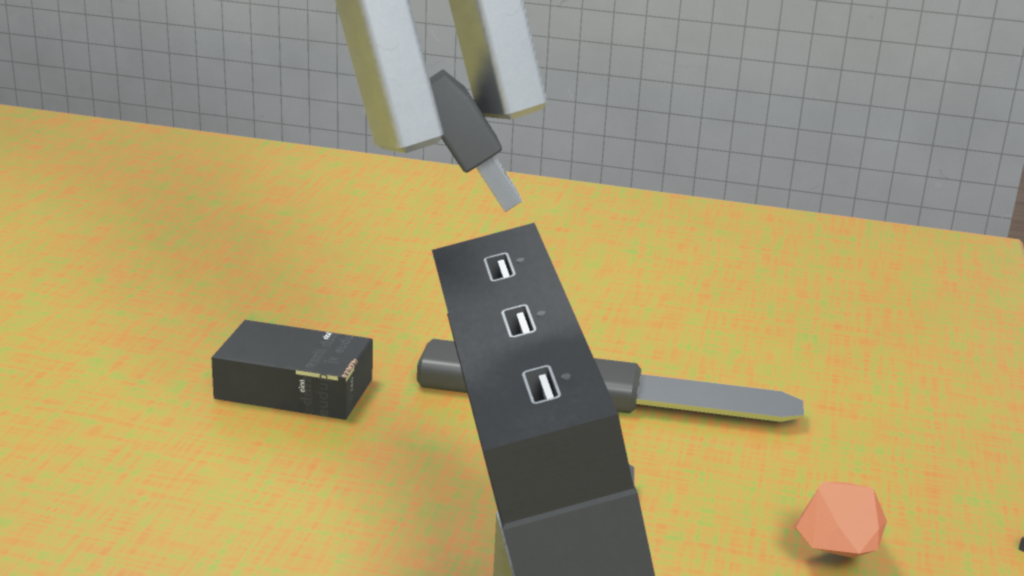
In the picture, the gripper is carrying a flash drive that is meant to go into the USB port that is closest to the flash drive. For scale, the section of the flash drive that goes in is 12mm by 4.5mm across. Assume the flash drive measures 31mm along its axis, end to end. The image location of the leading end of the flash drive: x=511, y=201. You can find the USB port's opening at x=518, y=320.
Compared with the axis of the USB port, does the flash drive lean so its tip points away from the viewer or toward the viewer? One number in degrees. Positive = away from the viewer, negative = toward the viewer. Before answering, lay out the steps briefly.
If it were straight, the flash drive would be seen about 66° from end-on
It's seen about 76° from end-on
Its tail end leans 76 - 66 = 10° away from the viewer, so its tip points toward the viewer
=> -10

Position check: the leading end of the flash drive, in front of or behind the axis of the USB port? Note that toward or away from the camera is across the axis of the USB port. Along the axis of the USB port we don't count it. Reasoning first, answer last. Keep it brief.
Tip at x=511, y=201, USB port at x=518, y=320
Gap along the axis ≈ 30.4 mm
Pushed straight in, it lands at x=539, y=320
Its miss has a component of 4.3 px toward the viewer
Scale that way ≈ 2.12 px/mm
Offset = 4.3 / 2.12 = 2.0 mm
=> In front

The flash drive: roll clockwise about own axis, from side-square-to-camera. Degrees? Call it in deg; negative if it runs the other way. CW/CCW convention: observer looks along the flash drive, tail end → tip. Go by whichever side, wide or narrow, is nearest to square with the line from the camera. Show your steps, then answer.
Across its tip, its midline runs from x=502, y=206 to x=520, y=195
Square to the camera, that would run from x=502, y=206 to x=519, y=195
So it's rolled about 2° clockwise
=> 2

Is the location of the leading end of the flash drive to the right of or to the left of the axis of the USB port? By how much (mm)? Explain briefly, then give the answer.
Tip at x=511, y=201, USB port at x=518, y=320
Gap along the axis ≈ 30.4 mm
Pushed straight in, it lands at x=539, y=320
Its miss has a component of 20.2 px to the right
Scale that way ≈ 4.39 px/mm
Offset = 20.2 / 4.39 = 4.6 mm
=> Right, 4.6 mm

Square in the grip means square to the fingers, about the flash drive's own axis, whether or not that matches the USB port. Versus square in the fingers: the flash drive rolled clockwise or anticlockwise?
Clockwise

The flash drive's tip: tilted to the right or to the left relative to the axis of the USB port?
Right

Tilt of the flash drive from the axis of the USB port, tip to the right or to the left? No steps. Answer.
Right
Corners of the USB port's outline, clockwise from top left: x=503, y=311, x=525, y=305, x=534, y=330, x=512, y=336
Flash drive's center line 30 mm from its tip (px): x=435, y=84
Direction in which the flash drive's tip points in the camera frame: [0.53, 0.80, 0.29]
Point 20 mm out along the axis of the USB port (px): x=499, y=244
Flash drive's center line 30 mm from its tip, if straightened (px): x=480, y=71
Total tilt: 21 degrees
